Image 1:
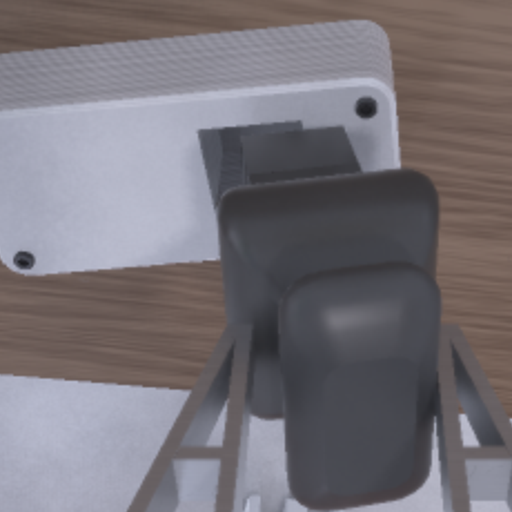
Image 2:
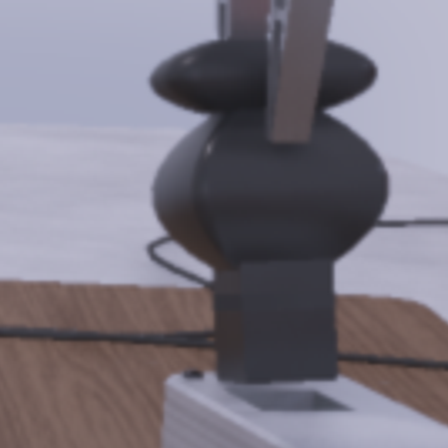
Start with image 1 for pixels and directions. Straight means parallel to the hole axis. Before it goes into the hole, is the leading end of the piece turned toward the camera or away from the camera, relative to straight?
away

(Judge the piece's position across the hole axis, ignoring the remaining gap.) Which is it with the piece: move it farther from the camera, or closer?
Move it farther from the camera, 1.1 mm.

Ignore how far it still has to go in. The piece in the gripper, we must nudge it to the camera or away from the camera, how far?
Away from the camera, 1.1 mm.

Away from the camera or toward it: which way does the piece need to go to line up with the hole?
away

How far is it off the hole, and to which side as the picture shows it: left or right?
6.9 mm to the right

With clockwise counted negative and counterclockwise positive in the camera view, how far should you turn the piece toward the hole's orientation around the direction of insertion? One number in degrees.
+5°

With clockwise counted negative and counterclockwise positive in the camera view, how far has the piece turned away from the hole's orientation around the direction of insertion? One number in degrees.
-5°

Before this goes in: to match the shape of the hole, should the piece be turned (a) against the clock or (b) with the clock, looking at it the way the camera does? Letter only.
a

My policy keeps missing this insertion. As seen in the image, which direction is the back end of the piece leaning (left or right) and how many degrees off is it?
Right, 10 degrees

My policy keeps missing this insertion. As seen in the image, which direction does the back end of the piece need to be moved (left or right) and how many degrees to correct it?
Left, 10 degrees

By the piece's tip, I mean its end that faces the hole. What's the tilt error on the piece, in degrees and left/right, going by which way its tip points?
10° left
